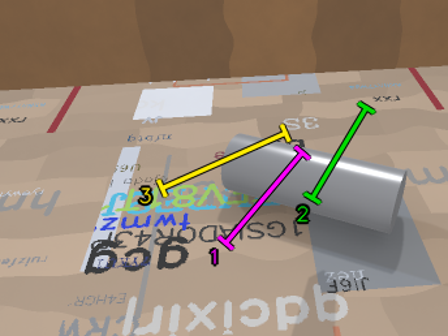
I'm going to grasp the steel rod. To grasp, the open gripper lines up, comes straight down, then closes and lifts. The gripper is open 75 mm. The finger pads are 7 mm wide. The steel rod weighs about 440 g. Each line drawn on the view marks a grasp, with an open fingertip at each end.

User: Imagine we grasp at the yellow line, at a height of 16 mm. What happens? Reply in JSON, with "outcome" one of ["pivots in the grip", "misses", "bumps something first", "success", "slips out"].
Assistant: {"outcome": "slips out"}
